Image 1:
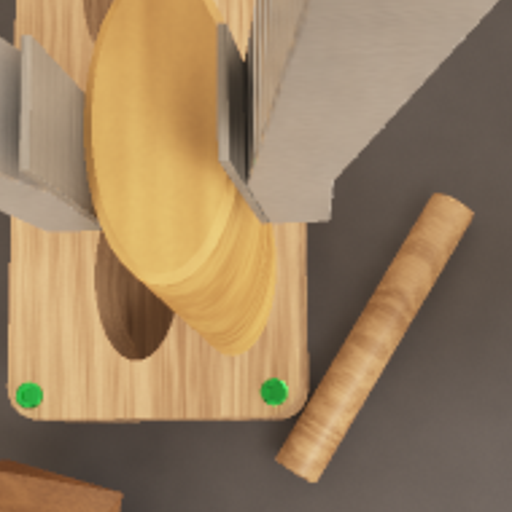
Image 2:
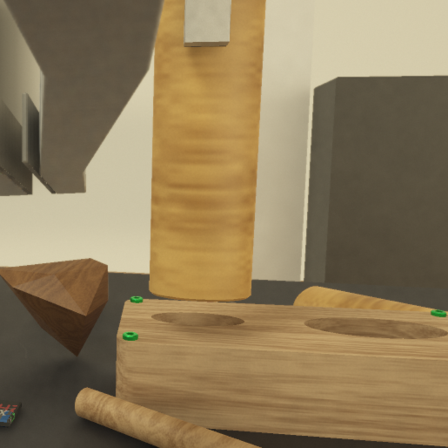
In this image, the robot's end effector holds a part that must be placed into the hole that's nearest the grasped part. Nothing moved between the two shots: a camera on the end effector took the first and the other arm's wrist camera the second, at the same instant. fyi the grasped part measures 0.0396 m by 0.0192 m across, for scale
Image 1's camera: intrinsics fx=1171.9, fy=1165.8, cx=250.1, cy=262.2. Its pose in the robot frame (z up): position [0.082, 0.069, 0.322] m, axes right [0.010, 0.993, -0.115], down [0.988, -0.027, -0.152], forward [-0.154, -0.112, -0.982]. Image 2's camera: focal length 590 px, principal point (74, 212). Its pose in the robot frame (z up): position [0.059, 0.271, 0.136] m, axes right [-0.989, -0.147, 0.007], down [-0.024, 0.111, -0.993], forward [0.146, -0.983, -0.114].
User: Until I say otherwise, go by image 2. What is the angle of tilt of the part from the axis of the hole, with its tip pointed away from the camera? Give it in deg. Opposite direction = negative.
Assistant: 3
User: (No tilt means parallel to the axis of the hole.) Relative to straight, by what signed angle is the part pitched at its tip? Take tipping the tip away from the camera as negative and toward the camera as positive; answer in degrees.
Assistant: -3°
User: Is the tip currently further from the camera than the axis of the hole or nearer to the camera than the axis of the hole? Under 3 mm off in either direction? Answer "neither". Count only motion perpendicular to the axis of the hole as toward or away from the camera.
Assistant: Nearer
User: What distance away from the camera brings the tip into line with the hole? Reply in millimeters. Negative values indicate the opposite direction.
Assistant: 24
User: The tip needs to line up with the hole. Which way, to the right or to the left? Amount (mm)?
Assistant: 1 mm left
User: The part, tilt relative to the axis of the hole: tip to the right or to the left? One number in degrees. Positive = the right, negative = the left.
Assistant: 0
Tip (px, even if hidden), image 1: (231, 264)
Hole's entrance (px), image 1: (136, 273)
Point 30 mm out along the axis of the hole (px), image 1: (106, 252)
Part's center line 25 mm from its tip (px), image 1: (222, 244)
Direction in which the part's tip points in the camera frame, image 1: [0.06, 0.15, 0.99]
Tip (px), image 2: (199, 294)
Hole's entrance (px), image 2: (197, 318)
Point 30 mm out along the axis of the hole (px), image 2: (199, 251)
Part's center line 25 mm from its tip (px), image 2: (201, 233)
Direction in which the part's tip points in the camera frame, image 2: [0.00, 0.99, 0.17]
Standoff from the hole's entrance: 17 mm
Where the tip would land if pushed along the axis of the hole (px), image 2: (198, 336)
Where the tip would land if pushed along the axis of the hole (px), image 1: (241, 275)
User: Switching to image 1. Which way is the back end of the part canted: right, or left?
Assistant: It's canted right.
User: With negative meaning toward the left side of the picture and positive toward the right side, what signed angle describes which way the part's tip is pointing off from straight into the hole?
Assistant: -3°
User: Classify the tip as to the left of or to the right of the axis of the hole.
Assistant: Right
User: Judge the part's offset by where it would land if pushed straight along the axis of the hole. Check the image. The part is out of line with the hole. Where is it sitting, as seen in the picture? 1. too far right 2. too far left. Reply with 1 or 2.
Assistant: 1
